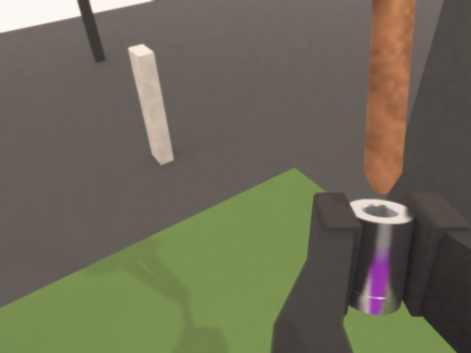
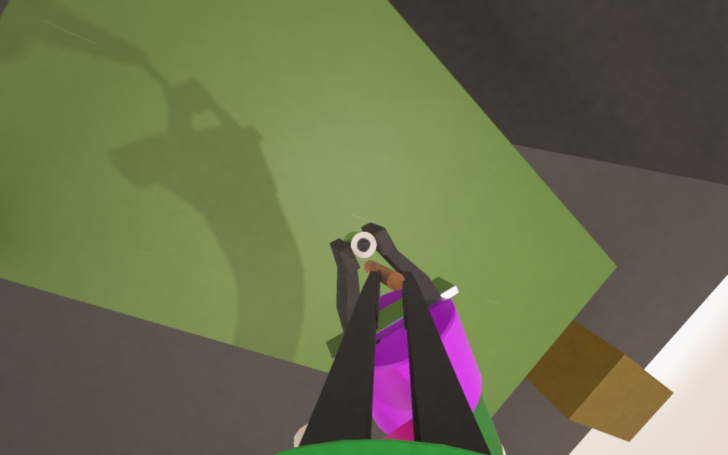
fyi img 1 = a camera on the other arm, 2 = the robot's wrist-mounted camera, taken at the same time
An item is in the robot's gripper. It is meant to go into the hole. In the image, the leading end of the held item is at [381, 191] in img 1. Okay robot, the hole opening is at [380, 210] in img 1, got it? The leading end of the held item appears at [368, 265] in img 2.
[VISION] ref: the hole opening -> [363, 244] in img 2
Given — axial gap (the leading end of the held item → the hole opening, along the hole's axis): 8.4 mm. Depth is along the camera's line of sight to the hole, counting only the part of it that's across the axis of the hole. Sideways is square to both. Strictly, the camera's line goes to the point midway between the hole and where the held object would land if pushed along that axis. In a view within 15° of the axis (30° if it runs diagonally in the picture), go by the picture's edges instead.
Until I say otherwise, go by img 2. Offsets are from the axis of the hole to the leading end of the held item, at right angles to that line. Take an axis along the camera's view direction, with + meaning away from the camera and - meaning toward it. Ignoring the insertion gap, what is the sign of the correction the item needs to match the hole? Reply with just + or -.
-
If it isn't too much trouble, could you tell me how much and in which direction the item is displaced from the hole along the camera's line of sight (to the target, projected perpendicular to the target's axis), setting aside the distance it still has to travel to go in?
4.3 mm away from the camera
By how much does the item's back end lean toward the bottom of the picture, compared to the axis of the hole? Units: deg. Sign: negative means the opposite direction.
1
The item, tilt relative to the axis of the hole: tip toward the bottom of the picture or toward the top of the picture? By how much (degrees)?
up, 1°
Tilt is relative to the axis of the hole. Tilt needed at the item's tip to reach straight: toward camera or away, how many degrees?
Toward, 3°
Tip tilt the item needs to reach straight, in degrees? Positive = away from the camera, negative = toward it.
-3°
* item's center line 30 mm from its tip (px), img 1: [391, 38]
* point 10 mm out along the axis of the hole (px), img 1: [384, 170]
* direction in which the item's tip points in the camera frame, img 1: [0.04, 0.96, 0.27]
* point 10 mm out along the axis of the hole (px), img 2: [368, 245]
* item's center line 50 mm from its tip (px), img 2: [394, 280]
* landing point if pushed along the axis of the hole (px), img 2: [364, 263]
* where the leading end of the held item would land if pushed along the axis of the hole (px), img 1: [376, 228]
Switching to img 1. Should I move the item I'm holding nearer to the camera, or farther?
I should move it farther.
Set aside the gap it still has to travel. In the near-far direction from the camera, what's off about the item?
It's too near the camera.
